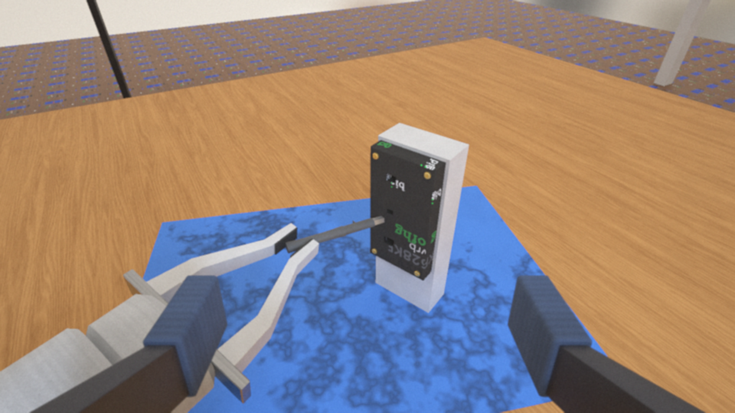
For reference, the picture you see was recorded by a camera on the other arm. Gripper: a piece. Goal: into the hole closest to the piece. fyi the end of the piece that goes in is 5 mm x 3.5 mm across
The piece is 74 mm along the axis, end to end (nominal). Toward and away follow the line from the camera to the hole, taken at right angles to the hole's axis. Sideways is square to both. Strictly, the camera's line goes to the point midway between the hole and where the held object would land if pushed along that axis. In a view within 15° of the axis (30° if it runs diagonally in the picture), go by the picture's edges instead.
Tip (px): x=383, y=218
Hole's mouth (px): x=390, y=211
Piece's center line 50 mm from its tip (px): x=320, y=237
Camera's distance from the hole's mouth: 29.7 cm
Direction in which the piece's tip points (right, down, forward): [0.90, -0.26, 0.36]
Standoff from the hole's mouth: 5 mm
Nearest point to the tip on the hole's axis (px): x=385, y=215
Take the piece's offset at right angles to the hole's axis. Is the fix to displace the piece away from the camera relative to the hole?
No
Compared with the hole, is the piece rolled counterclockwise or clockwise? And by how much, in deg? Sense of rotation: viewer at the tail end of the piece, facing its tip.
Unclear from this view: probably between 13.0° clockwise and 40.0° counterclockwise. I'd look again from closer, or from another side.
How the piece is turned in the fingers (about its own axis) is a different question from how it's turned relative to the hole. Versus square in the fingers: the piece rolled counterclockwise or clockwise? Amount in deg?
Hard to tell from this view: somewhere between 16.0° clockwise and 36.0° counterclockwise. I'd look again from closer, or from another side.
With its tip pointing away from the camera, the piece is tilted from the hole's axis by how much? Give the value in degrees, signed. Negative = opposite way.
-15.6
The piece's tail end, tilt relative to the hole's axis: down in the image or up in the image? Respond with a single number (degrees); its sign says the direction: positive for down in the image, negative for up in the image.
-21.1
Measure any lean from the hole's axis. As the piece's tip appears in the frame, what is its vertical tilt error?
Tip tilted down
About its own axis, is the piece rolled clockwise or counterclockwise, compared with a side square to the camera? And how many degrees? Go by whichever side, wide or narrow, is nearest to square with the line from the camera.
Unclear from this view: somewhere between 36.0° clockwise and 16.0° counterclockwise. A closer look or another angle would help.
